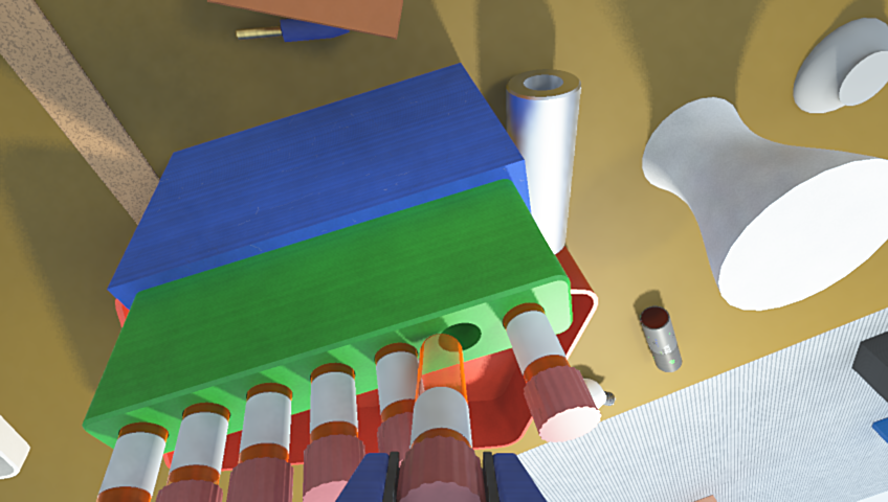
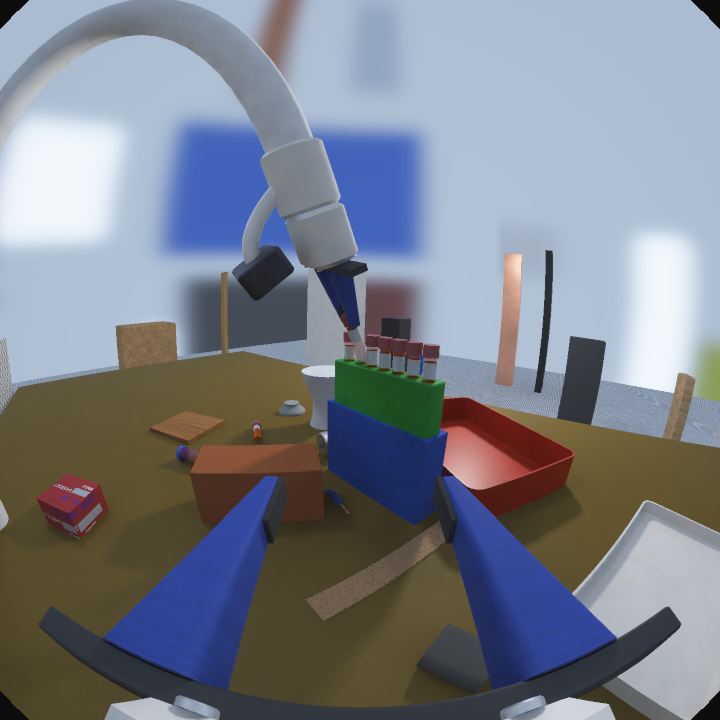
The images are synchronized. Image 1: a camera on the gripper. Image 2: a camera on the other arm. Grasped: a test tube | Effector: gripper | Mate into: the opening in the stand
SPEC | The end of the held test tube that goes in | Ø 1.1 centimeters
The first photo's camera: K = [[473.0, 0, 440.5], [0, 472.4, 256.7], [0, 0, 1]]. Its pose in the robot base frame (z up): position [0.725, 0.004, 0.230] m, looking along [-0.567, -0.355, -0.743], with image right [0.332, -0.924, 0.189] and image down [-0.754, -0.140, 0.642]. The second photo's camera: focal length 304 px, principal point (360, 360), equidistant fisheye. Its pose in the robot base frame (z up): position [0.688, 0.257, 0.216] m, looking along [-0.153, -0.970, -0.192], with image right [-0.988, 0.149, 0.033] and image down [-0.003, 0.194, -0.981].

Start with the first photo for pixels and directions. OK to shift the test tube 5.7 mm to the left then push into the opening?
No. That move goes the wrong way. Swing the test tube's rear end 5 degrees to the right and 28 degrees further from the camera, pivoting on its leading end. Shift the test tube 5.7 mm to the right. Then guide it straight in.
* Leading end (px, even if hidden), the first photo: (441, 351)
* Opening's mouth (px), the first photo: (459, 337)
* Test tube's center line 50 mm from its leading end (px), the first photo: (441, 494)
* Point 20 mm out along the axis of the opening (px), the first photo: (478, 404)
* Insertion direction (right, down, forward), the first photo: [-0.19, -0.64, 0.74]
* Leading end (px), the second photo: (363, 361)
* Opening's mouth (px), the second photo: (360, 363)
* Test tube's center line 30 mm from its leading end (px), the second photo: (355, 337)
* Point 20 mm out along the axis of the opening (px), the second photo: (360, 344)
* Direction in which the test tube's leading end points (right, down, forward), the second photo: [0.28, 0.80, 0.52]
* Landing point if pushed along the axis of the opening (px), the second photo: (363, 364)
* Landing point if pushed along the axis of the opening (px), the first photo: (439, 344)

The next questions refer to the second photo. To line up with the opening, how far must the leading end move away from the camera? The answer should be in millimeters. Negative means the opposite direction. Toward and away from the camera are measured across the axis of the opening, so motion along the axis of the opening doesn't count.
+4.1

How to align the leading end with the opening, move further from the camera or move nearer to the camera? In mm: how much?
Further, 4.1 mm
